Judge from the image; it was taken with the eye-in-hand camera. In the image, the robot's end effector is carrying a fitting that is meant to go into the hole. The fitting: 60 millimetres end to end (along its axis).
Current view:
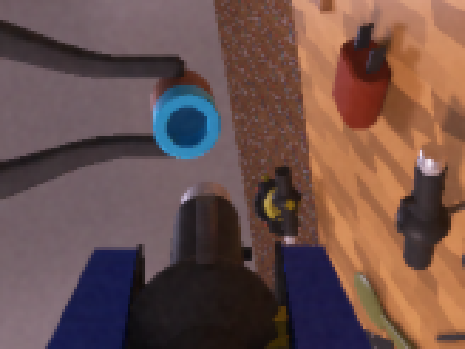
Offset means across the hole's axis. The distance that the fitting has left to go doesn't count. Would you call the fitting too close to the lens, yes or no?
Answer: Yes

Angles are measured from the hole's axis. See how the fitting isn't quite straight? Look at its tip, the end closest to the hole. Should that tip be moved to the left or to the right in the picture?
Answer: Left

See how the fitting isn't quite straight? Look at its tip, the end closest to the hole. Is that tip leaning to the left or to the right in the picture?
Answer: Right
